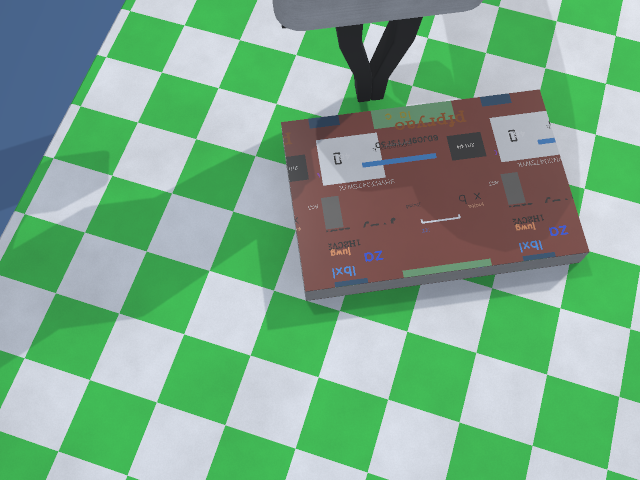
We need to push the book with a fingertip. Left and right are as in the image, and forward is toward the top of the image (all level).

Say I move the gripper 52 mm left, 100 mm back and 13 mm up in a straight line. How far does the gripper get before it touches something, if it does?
About 21 mm
